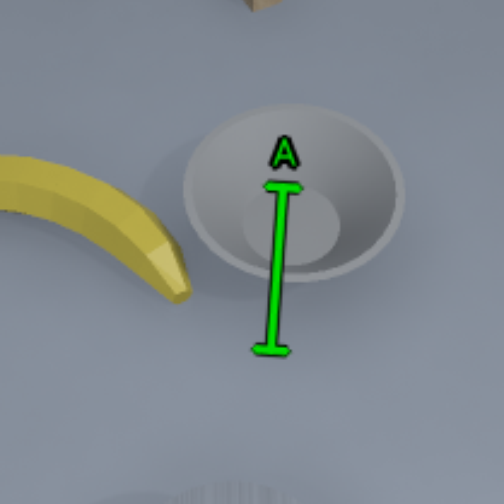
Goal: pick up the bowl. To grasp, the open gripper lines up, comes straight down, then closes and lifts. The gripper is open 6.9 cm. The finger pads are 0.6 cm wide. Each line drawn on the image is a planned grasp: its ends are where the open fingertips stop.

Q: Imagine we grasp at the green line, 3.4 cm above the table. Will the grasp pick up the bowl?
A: No
